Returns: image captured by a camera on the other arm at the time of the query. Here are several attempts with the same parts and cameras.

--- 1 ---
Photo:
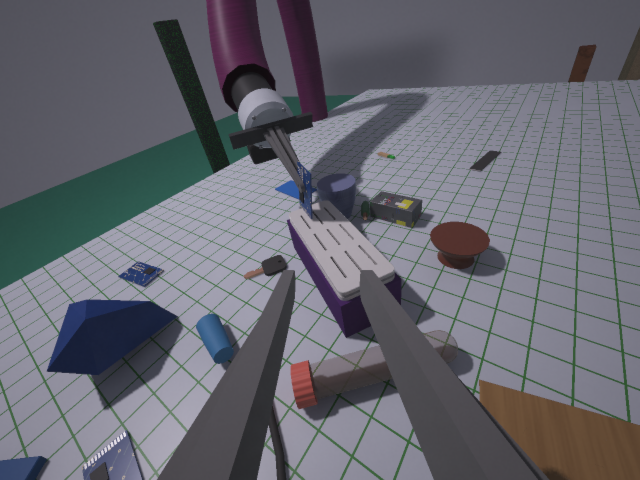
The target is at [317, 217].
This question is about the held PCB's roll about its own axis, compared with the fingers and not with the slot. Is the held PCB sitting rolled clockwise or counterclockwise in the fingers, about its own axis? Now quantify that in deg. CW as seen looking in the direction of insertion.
4.0° counterclockwise
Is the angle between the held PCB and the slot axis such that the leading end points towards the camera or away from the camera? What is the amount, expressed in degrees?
5.6° away
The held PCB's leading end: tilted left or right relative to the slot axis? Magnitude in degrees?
8.1° left
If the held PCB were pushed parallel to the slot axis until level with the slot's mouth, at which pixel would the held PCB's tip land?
[306, 215]
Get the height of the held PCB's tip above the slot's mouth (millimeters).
4.5

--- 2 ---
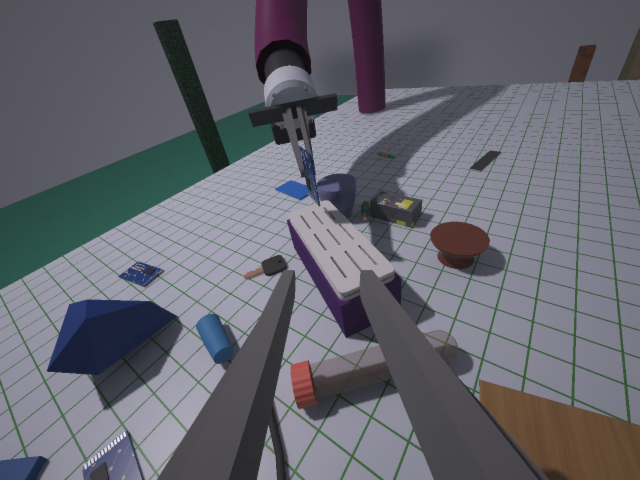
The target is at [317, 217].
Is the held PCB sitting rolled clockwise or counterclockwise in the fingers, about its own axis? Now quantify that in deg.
14.8° counterclockwise
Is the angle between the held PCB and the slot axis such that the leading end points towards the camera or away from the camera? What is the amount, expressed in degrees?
0.1° towards
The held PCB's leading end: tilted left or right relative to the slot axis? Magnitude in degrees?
0.0°
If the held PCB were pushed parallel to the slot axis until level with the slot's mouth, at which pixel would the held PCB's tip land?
[317, 217]
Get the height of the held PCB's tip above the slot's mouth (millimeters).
20.3

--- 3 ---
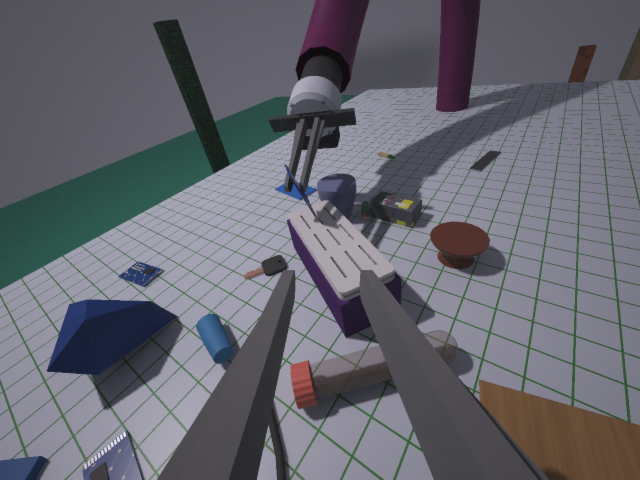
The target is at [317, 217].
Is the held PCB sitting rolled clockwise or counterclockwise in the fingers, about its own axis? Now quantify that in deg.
28.1° counterclockwise
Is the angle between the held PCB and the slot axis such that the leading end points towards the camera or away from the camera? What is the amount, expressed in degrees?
3.0° away
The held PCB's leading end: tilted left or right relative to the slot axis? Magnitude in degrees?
17.6° right
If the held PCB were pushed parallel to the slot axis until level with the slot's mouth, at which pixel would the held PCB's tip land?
[314, 217]
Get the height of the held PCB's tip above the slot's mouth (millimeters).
9.3

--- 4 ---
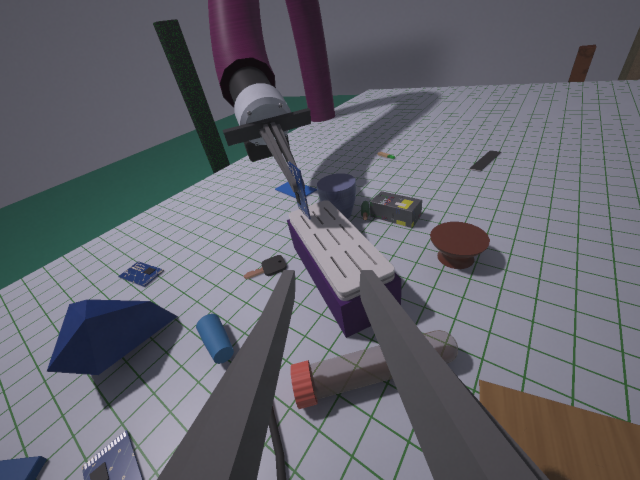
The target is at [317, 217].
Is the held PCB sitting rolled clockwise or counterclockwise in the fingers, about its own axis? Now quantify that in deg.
6.1° counterclockwise
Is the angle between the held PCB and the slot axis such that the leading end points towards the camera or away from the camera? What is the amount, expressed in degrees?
0.0°
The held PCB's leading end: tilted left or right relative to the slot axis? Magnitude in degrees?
0.0°
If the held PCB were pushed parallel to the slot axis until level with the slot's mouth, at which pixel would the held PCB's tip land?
[306, 221]
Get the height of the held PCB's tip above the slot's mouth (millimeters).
10.1

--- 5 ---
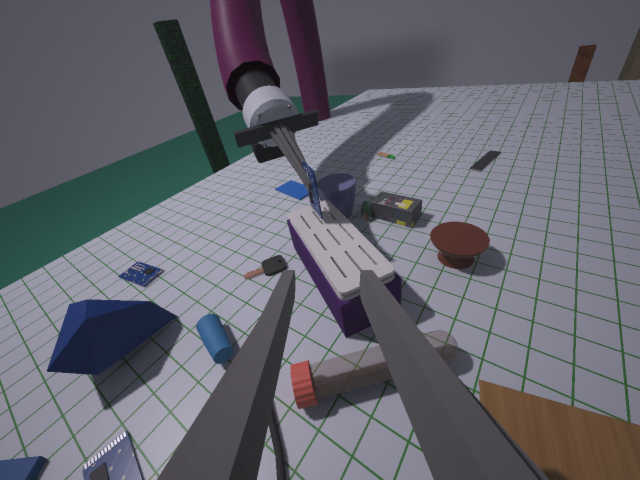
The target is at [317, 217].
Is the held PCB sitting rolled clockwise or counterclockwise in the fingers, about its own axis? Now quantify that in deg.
0.0°
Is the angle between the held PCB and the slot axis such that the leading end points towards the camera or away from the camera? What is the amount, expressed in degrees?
0.0°
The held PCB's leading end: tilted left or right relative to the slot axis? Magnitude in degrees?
0.0°
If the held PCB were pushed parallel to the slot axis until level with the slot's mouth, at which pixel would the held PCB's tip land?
[317, 217]
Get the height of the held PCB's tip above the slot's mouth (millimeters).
5.9

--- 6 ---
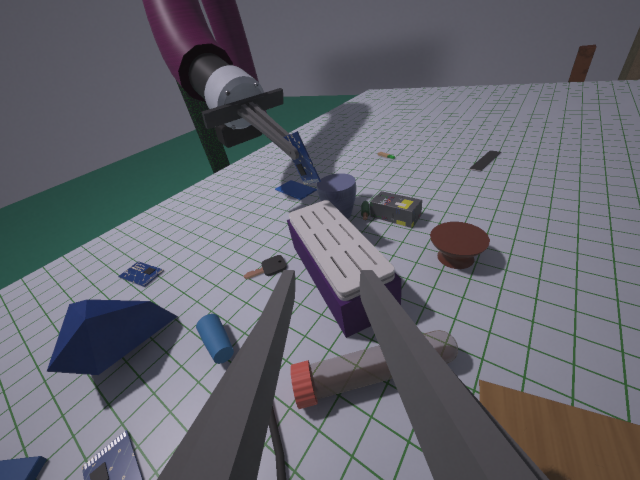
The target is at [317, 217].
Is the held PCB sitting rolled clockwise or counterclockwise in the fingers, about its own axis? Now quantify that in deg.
4.4° counterclockwise
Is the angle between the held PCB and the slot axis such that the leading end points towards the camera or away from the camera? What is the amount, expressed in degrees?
13.4° towards
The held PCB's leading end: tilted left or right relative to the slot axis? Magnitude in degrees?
14.8° right
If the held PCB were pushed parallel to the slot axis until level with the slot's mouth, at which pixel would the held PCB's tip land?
[317, 208]
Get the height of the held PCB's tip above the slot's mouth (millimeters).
30.8

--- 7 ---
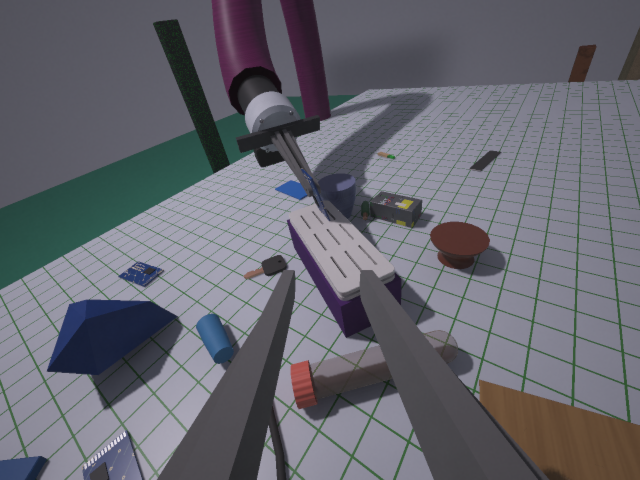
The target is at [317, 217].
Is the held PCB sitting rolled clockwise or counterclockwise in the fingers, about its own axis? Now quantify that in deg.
0.0°
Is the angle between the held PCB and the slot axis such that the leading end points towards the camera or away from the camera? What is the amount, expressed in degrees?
3.4° away
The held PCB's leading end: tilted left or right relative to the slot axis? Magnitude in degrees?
11.1° right
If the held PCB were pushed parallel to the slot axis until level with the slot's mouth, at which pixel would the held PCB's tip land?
[324, 215]
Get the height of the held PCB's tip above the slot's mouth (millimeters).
0.3

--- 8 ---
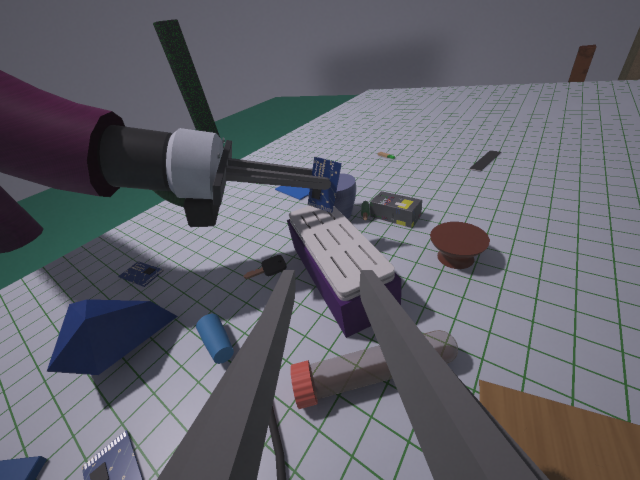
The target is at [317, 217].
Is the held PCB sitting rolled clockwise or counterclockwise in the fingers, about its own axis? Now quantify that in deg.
33.4° clockwise
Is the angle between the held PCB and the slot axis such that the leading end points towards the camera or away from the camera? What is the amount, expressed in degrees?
6.1° towards
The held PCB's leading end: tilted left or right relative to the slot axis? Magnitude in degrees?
18.1° left
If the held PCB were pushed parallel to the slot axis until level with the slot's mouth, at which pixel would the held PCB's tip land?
[320, 213]
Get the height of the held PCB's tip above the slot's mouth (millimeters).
5.9
